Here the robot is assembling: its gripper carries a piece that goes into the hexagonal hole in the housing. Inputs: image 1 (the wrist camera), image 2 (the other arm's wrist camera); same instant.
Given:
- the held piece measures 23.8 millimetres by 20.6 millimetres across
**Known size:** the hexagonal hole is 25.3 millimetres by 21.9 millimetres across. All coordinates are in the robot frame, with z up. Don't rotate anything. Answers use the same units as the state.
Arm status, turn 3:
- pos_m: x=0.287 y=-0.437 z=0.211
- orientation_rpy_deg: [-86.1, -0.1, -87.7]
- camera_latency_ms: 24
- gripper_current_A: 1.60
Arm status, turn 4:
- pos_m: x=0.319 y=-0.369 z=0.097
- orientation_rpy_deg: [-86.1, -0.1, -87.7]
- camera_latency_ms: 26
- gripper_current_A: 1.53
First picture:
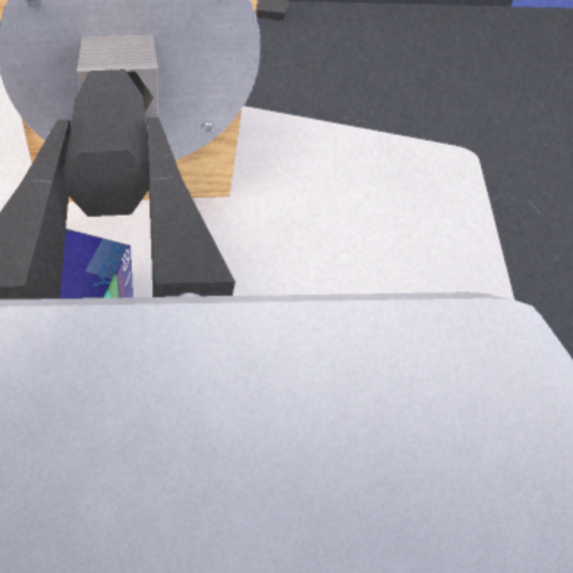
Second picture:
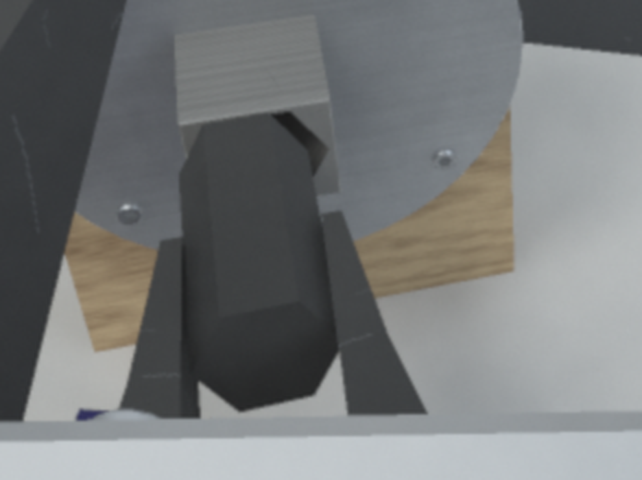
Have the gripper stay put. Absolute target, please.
x=0.319 y=-0.369 z=0.097
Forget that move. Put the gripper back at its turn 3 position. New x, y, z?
x=0.287 y=-0.437 z=0.211
